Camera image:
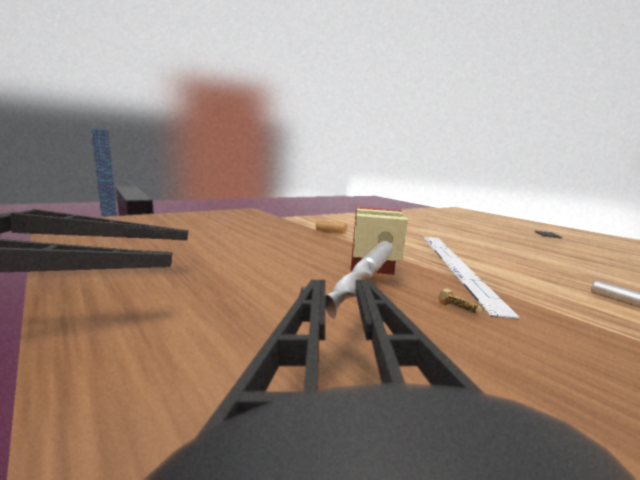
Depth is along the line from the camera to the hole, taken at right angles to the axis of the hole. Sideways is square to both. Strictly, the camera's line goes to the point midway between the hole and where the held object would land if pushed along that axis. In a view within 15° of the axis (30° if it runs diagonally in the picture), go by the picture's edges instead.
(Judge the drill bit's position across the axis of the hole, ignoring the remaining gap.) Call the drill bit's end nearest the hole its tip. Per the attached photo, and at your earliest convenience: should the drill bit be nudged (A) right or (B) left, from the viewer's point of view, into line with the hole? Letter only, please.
A
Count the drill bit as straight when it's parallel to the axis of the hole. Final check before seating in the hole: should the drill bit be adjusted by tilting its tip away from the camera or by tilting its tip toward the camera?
It should be adjusted by tilting its tip 7° toward the camera.
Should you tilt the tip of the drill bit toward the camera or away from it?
toward
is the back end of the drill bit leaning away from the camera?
no
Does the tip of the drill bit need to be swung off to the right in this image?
No.
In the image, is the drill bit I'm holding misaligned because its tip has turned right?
Yes
